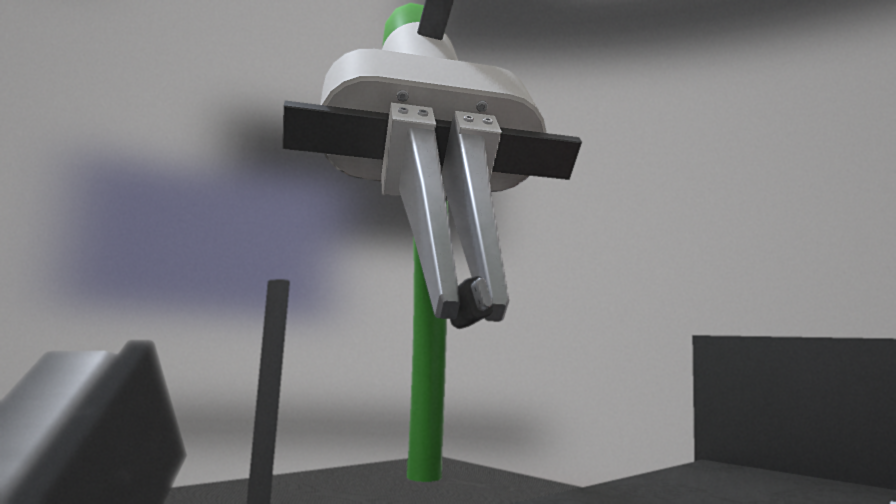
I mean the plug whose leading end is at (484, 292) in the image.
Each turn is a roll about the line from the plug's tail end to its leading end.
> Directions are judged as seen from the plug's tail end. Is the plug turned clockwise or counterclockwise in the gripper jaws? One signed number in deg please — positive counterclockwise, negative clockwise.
-19
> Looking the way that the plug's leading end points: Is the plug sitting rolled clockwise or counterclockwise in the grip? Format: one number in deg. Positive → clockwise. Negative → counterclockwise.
19
